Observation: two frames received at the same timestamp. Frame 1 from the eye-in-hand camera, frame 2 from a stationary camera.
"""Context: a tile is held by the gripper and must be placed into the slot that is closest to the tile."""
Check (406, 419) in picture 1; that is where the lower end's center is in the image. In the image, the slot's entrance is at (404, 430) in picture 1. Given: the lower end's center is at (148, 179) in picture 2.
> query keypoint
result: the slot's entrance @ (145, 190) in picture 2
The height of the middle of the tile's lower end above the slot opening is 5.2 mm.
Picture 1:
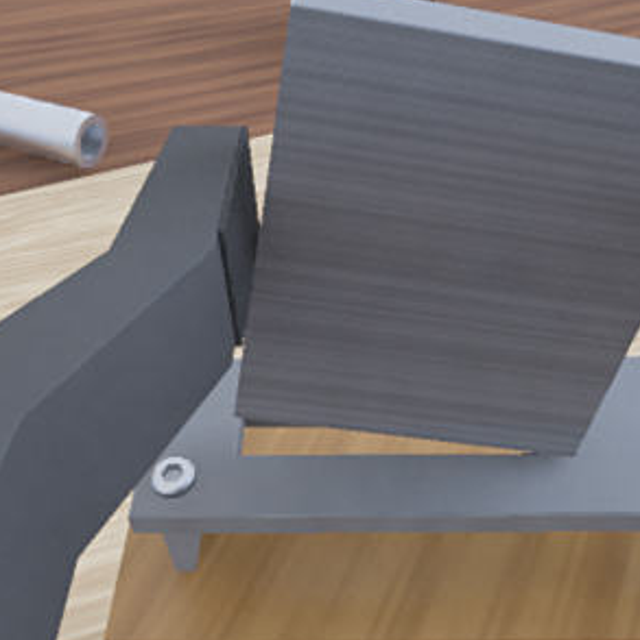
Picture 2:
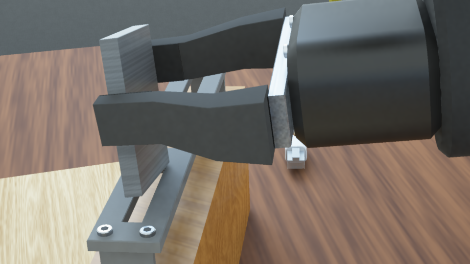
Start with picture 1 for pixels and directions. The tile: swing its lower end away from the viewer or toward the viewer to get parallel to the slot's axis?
away

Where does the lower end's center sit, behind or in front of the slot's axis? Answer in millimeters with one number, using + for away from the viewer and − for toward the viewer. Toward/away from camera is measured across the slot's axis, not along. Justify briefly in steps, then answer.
Picture 1: lower end at (406, 419), slot at (404, 430)
Picture 2: lower end at (148, 179), slot at (145, 190)
Let g be the gap along the axis, d the offset away from picture 1's camera, and s the offset to the right in picture 1
s ≈ 0.3 mm
In picture 1 it looks 1.5 mm out along the axis: 0.55 g + 0.83 d = 1.5
In picture 2 it looks 4.5 mm out along the axis: 0.88 g + 0.14 d + 0.45 s = 4.5
Solving: g = 5.2 mm, d = -1.7 mm
Answer: -1.7

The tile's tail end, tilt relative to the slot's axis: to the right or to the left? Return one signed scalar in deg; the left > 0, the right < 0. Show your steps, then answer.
Lower end at (406, 419)
50 mm back along its center line: (505, 107)
If it were straight, that would be at (410, 130)
The difference has a component of 97.6 px to the right
At about 9.84 px/mm, that's 97.6 / 9.84 = 9.9 mm
Its tail end leans asin(9.9 / 50) = 11° that way, so its lower end points to the left
Answer: -11
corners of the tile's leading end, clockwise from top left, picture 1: (239, 380), (564, 420), (573, 458), (233, 417)
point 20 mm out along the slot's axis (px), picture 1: (405, 342)
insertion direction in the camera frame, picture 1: [0.01, 0.72, 0.69]
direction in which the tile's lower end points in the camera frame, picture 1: [-0.19, 0.78, 0.60]
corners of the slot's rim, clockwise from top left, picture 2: (149, 163), (166, 163), (141, 222), (122, 221)
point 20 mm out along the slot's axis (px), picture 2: (141, 145)
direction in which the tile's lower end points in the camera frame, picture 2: [0.13, 0.97, 0.21]
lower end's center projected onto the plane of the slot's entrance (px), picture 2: (149, 190)
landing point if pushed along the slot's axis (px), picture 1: (406, 440)
